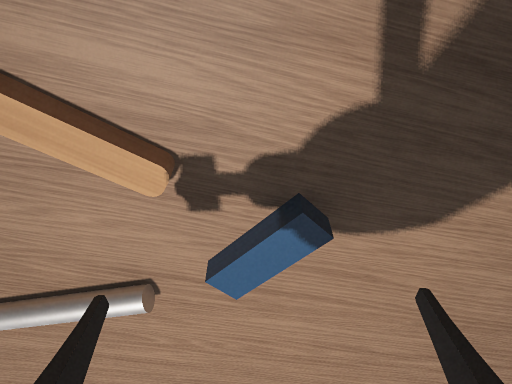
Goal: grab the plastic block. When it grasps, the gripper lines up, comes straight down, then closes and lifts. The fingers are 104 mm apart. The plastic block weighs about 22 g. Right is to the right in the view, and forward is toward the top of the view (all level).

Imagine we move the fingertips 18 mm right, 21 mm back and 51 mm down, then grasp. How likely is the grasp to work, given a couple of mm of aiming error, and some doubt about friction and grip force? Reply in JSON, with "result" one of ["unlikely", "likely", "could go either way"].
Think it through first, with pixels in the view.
Open fingertips: [192, 236] and [398, 231]
Their height above the table: 9 mm
Way in: clear.
The fingers overlap it by 6 mm from their tips.
Width at the pads: 39 mm
Once gripped, the pads press on it about 10° from head-on.
Weight: about 22 g
Center of mass: [265, 250], 19 mm horizontally from the middle of where it's gripped
The pads can hold that.
Answer: {"result": "likely"}
